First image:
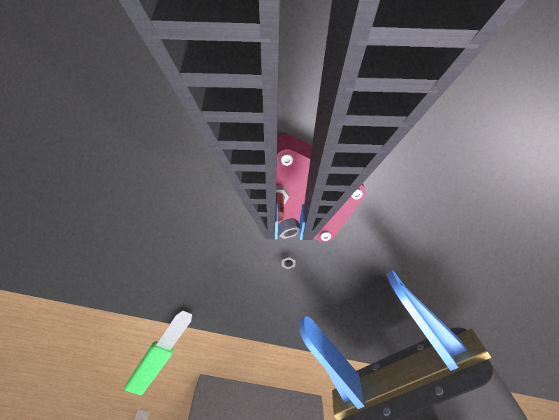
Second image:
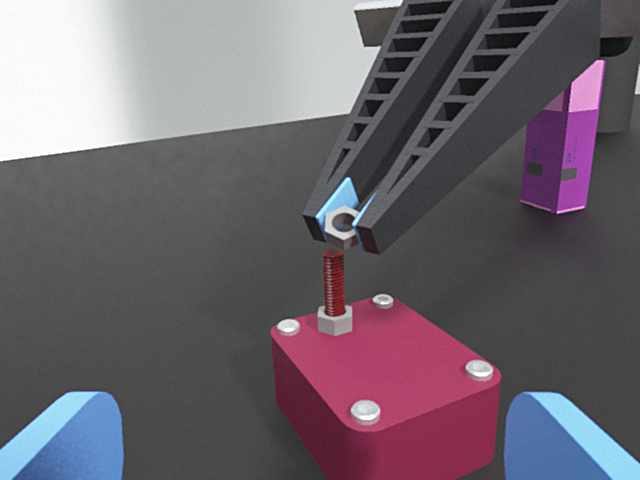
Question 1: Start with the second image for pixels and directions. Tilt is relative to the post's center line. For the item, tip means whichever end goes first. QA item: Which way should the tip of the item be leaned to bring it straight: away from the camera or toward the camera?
The tip should be leaned 34° toward the camera.
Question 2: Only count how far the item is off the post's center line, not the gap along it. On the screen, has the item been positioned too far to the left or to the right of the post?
It has been positioned too far to the right.
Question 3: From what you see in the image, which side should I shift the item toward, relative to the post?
The left
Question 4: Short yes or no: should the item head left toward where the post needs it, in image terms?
Yes
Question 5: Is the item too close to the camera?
Yes.
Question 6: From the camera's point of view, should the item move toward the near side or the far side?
Toward the far side.
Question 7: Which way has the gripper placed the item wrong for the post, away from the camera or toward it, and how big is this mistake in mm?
Toward the camera, 2 mm.
